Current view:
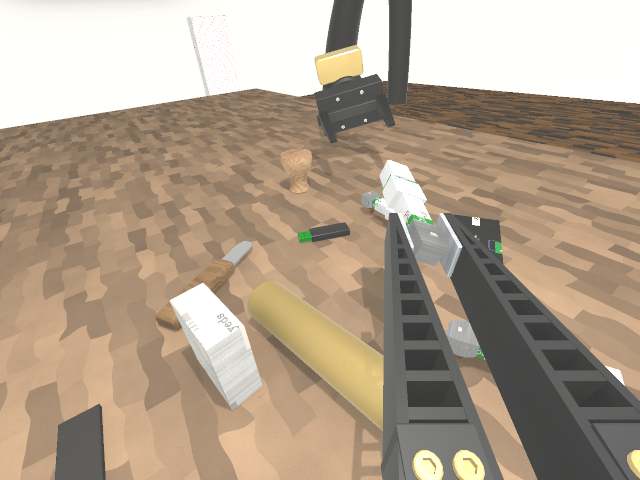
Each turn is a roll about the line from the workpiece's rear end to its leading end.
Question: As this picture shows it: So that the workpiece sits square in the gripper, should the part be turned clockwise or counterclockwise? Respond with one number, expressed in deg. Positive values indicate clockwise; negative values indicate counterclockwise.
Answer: -20

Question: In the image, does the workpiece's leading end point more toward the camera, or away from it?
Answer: Away
